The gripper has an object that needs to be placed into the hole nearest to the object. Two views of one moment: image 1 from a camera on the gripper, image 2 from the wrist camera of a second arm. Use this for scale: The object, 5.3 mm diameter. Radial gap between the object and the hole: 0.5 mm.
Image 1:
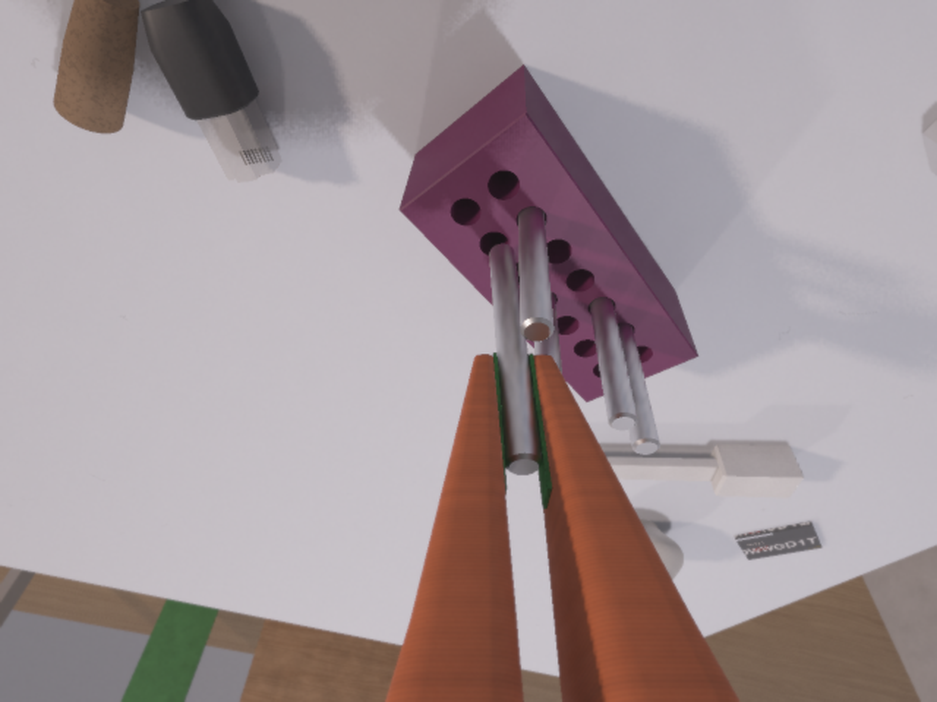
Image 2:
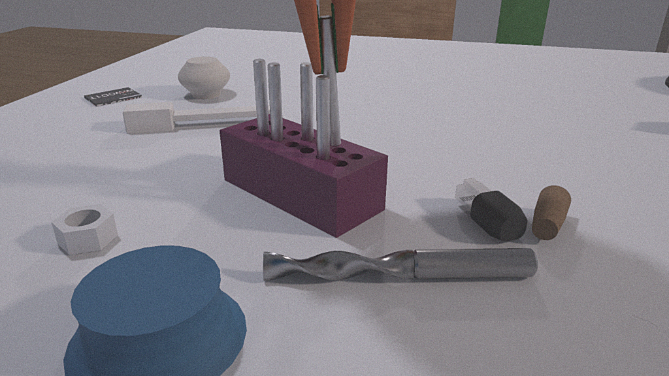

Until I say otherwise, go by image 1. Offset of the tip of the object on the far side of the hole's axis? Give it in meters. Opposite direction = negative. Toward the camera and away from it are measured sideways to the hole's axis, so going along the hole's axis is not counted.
0.000
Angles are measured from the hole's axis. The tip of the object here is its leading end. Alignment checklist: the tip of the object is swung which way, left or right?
left
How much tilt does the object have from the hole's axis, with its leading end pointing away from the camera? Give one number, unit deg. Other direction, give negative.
0
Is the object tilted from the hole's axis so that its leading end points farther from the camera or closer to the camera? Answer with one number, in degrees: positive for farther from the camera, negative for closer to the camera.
0
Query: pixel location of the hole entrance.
[494, 244]
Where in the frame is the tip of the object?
[501, 253]
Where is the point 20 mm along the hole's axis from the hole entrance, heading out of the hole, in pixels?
[491, 304]
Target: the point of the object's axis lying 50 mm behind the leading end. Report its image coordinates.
[522, 454]
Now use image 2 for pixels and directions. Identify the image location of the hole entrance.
[338, 150]
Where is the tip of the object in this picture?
[334, 144]
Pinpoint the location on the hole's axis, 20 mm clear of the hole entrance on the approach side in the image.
[339, 104]
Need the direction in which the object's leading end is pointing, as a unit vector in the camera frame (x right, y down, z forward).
[0.07, 0.88, 0.47]
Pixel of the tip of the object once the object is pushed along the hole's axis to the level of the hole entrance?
[334, 150]
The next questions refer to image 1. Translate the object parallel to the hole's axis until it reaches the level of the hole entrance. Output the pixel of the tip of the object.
[501, 246]
